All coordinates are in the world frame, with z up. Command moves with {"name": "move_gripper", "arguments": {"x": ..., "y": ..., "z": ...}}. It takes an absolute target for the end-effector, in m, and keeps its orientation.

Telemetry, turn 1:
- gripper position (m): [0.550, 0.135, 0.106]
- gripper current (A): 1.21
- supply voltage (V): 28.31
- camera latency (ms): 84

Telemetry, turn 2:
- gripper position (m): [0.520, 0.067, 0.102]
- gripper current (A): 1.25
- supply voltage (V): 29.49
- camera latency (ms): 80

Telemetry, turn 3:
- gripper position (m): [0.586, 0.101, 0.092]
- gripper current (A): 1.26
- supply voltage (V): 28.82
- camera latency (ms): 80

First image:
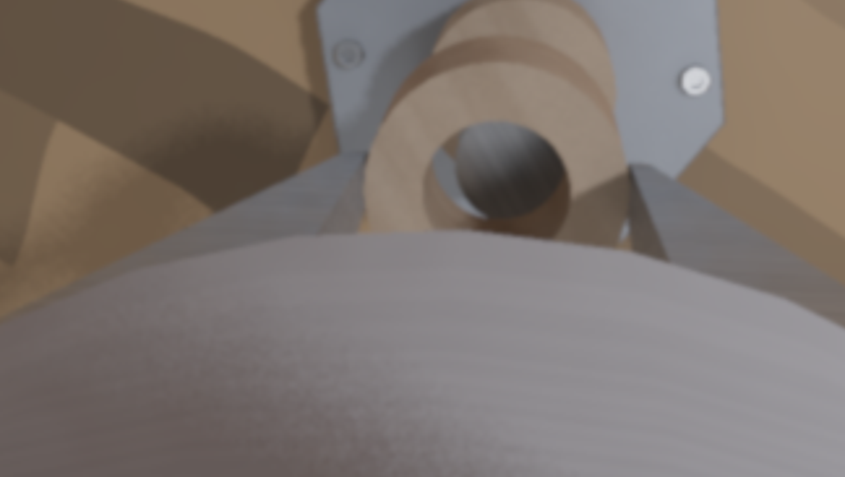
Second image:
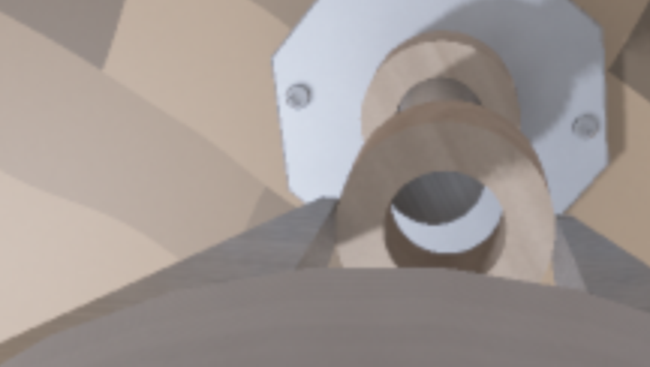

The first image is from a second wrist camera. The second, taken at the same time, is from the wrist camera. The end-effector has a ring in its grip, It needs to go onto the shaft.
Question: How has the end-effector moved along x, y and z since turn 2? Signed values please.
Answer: [0.066, 0.034, -0.010]
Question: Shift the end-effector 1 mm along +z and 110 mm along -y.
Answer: {"name": "move_gripper", "arguments": {"x": 0.586, "y": -0.009, "z": 0.093}}
